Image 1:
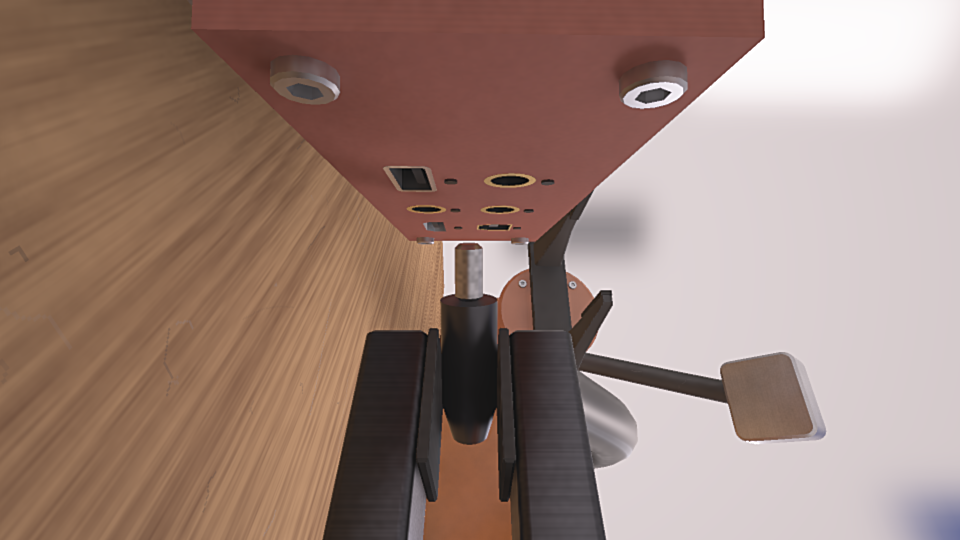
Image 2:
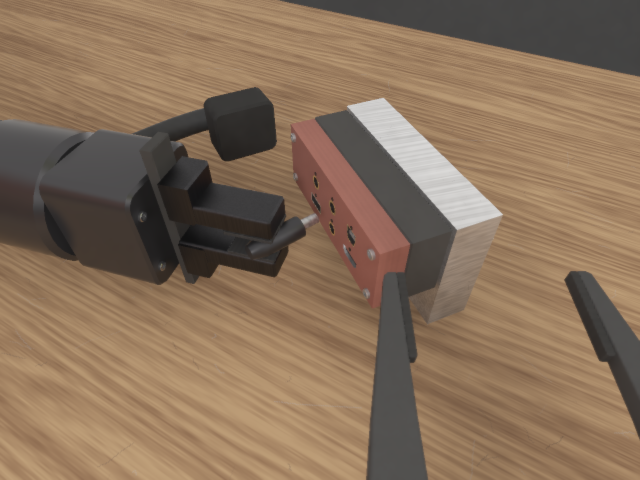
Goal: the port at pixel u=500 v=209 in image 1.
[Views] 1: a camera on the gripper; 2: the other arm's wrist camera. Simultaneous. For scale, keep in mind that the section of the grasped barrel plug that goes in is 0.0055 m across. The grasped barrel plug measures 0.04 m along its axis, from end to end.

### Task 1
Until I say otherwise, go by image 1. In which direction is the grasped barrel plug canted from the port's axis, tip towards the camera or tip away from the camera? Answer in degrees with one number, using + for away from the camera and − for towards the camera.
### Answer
-14.5
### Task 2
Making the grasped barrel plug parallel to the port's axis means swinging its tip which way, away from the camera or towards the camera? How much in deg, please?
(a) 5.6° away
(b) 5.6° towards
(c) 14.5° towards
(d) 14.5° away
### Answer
d
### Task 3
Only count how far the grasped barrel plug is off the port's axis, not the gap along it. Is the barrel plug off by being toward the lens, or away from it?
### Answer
Toward the lens, 2.9 mm.
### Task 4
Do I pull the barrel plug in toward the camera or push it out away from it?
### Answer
Push it out away from the camera, 2.9 mm.
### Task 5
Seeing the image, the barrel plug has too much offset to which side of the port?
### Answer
The left
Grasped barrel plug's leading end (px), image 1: (468, 243)
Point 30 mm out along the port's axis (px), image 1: (500, 362)
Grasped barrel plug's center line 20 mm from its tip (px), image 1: (469, 343)
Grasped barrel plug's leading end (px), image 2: (317, 217)
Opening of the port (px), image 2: (332, 207)
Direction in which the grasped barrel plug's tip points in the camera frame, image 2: [0.80, -0.44, 0.42]
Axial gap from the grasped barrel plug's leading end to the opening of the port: 7.2 mm
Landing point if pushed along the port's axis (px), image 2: (330, 213)
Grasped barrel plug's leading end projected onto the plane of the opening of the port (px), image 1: (468, 206)
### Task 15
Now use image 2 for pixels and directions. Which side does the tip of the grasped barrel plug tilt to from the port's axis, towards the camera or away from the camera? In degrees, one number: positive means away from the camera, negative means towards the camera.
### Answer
10.6
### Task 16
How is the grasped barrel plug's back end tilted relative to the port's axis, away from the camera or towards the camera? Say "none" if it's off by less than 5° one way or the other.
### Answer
Towards
